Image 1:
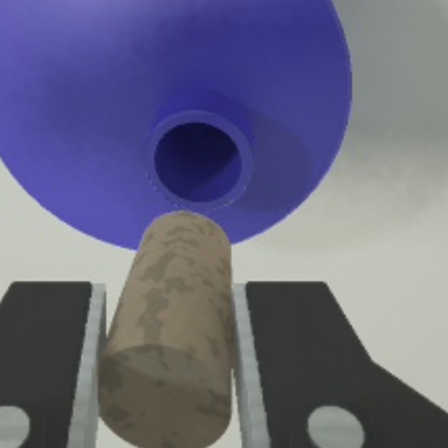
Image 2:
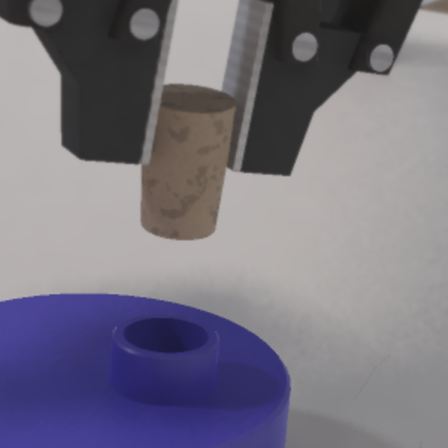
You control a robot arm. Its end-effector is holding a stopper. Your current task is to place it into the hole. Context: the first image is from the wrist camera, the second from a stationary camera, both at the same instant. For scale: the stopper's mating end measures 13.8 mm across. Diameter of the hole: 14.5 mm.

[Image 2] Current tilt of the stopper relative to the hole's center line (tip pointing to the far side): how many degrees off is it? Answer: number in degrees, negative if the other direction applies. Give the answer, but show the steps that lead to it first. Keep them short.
If it were straight, the stopper would be seen about 71° from end-on
It's seen about 67° from end-on
Its rear end leans 71 - 67 = 4° to the near side, so its tip points to the far side
=> +4

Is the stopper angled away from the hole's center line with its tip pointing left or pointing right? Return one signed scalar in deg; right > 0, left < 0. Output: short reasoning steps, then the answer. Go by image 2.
Tip at (178, 225)
20 mm back along its center line: (188, 110)
If it were straight, that would be at (186, 107)
The difference has a component of 2.6 px right
At about 6.32 px/mm, that's 2.6 / 6.32 = 0.4 mm
Its rear end leans asin(0.4 / 20) = 1° that way, so its tip points left
=> -1

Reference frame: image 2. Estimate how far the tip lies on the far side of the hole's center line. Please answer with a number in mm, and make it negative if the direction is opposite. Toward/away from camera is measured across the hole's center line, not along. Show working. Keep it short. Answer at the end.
Image 2: tip at (178, 225), hole at (166, 334)
Image 1: tip at (185, 249), hole at (197, 162)
Let g be the gap along the axis, d the offset away from image 2's camera, and s the offset to the right in image 2
s ≈ 0.8 mm
In image 2 it looks 18.1 mm out along the axis: 0.91 g + 0.41 d = 18.1
In image 1 it looks 11.3 mm out along the axis: 0.5 g - 0.83 d + 0.25 s = 11.3
Solving: g = 20.4 mm, d = -1.1 mm
=> -1.1
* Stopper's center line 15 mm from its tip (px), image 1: (170, 343)
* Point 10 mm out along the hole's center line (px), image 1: (191, 197)
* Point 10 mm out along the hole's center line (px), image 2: (169, 280)
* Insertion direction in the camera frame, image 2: [-0.11, 0.94, 0.32]
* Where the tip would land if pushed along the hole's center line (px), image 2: (170, 337)
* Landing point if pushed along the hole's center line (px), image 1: (198, 169)

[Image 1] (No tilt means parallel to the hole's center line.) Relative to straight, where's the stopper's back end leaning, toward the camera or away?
It's leaning away from the camera.

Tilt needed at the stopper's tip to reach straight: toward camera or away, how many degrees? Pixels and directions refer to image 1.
Away, 4°
